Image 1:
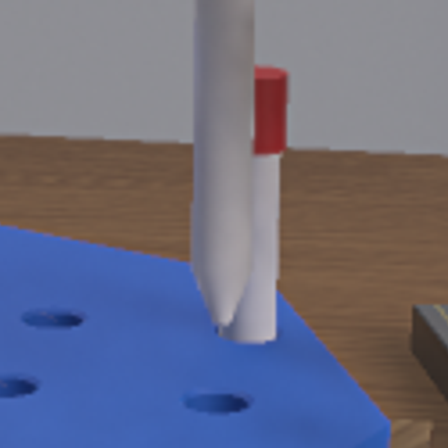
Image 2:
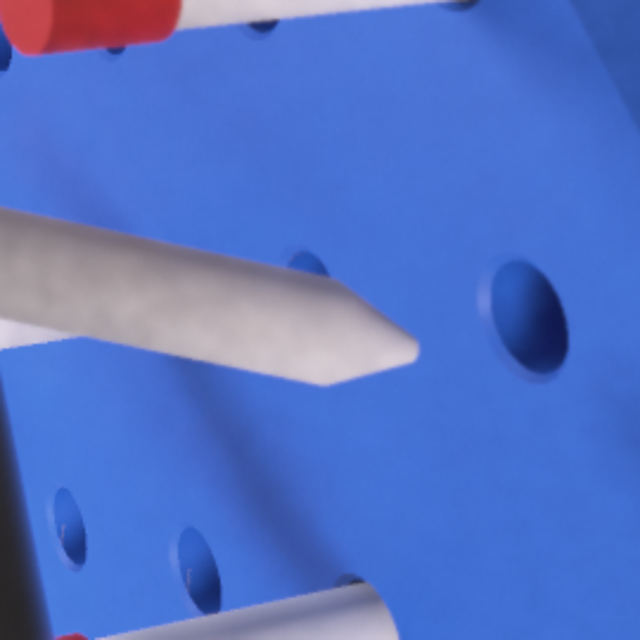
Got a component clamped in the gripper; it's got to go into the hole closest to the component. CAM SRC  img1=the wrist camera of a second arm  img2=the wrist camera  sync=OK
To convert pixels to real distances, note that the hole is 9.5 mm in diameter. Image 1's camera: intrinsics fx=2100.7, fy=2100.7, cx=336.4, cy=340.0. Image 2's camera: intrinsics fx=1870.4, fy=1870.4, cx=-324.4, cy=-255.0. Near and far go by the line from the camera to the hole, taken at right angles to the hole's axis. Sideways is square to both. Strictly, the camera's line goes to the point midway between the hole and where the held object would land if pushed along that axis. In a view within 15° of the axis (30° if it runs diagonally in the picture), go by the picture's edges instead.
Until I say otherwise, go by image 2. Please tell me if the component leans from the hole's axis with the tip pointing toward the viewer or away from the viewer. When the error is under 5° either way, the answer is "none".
none

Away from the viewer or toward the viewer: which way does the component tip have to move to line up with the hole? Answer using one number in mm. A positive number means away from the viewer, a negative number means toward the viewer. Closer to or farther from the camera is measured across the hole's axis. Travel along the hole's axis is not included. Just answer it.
0.4

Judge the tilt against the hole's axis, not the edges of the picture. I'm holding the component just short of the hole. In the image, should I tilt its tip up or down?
Up

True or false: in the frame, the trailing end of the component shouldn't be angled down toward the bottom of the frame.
False
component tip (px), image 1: (221, 325)
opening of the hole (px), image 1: (217, 400)
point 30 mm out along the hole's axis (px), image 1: (221, 202)
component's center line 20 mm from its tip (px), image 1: (222, 186)
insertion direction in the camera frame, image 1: [-0.04, 0.94, 0.33]
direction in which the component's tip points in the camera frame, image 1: [-0.01, 1.00, 0.01]
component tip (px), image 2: (410, 348)
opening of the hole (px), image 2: (521, 318)
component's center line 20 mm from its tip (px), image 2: (192, 302)
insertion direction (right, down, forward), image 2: [0.96, -0.05, 0.29]
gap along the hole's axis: 11.9 mm
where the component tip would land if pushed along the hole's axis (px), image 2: (528, 328)
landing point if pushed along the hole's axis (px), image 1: (219, 402)
